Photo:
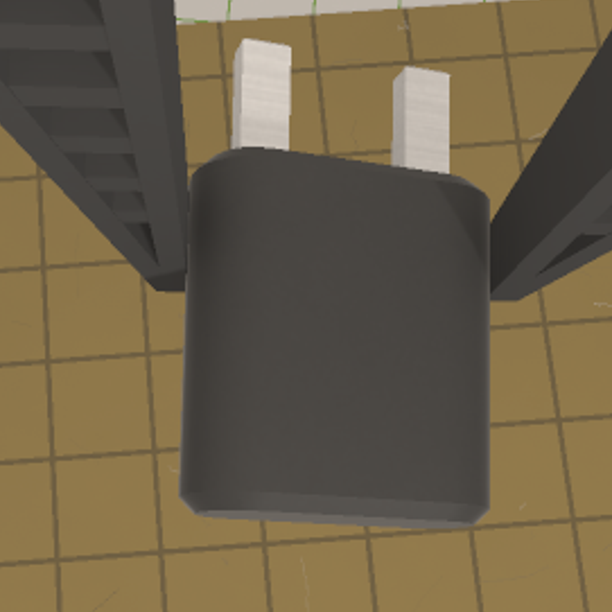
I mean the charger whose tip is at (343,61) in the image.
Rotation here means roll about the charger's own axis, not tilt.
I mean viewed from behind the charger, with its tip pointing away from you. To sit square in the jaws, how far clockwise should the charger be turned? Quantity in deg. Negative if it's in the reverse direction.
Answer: -15.4
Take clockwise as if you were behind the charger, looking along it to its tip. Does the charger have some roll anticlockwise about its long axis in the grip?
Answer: no
